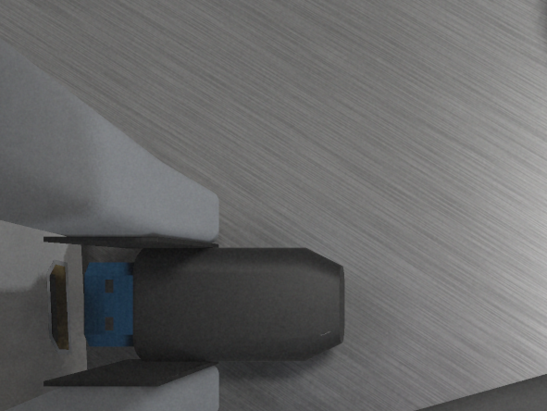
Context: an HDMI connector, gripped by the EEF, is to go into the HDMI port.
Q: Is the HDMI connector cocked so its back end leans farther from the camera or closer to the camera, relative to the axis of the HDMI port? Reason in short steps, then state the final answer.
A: If it were straight, the HDMI connector would be seen about 61° from end-on
It's seen about 67° from end-on
Its back end leans 67 - 61 = 6° farther from the camera, so its tip points closer to the camera
Answer: farther

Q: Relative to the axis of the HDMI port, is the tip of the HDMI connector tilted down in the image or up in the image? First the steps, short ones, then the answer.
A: Tip at (89, 304)
30 mm back along its center line: (268, 304)
If it were straight, that would be at (262, 283)
The difference has a component of 21.9 px down in the image
At about 6.04 px/mm, that's 21.9 / 6.04 = 3.6 mm
Its back end leans asin(3.6 / 30) = 7° that way, so its tip points up in the image
Answer: up

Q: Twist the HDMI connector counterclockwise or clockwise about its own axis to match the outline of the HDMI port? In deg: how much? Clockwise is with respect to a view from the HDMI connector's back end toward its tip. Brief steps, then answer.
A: Across its tip, its midline runs from (89, 262) to (89, 346)
Matched to the HDMI port, that would run from (91, 262) to (86, 346)
So it's rolled about 7° counterclockwise
Answer: clockwise, 7 degrees

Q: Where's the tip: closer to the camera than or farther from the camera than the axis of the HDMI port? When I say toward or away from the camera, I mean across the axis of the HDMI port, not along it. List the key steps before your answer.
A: Tip at (89, 304), HDMI port at (58, 306)
Gap along the axis ≈ 4.6 mm
Pushed straight in, it lands at (63, 307)
Its miss has a component of 4.4 px farther from the camera
Scale that way ≈ 3.39 px/mm
Offset = 4.4 / 3.39 = 1.3 mm
Answer: farther

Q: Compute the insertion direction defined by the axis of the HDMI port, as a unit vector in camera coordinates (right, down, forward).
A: [-0.99, 0.12, 0.10]

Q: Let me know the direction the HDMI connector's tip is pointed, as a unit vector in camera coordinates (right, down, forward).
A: [-1.00, 0.00, 0.00]

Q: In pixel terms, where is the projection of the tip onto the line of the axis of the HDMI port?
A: (84, 303)
